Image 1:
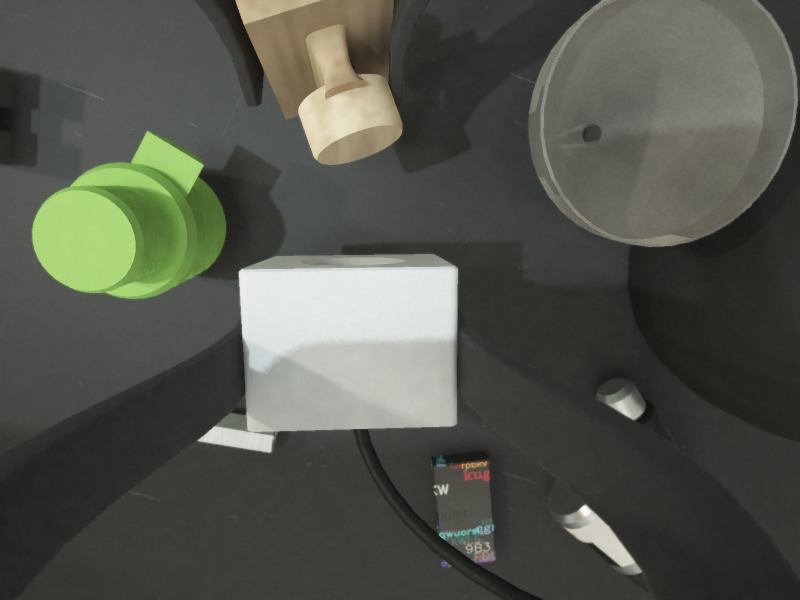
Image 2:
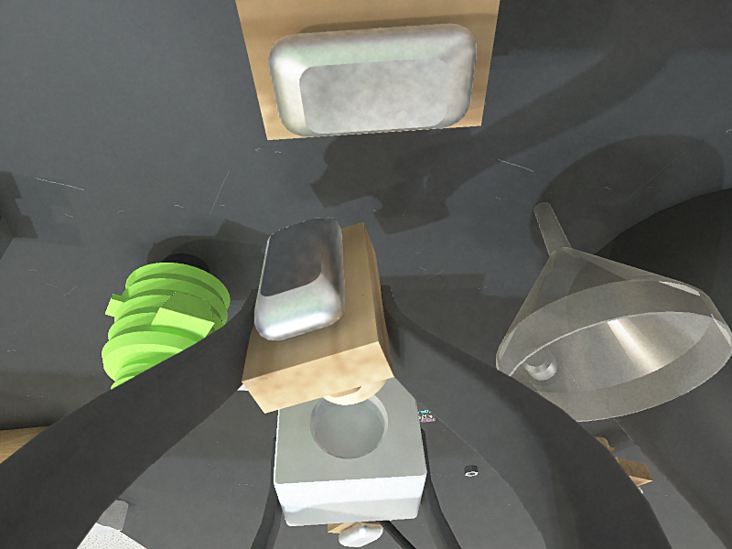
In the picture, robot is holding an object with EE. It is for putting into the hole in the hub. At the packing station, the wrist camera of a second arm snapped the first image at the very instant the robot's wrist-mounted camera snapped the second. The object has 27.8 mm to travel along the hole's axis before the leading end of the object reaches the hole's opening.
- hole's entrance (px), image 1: (353,261)
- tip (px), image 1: (360,146)
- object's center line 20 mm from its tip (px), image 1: (332,68)
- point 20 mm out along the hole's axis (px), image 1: (351,179)
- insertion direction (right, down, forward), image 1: [0.01, 0.99, 0.15]
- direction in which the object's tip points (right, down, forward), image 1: [0.33, 0.94, -0.01]
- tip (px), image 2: (354,373)
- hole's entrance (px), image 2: (348,420)
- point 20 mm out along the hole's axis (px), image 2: (347,388)
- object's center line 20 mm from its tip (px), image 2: (330,325)
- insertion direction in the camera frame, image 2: [-0.01, 0.70, 0.71]
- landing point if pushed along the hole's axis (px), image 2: (355,420)
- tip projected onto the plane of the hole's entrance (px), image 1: (362,260)
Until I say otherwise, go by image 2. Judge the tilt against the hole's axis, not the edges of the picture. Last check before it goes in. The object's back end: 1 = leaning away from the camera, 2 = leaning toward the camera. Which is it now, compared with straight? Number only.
1
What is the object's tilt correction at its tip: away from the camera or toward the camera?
The tip needs 9.7° away from the camera.
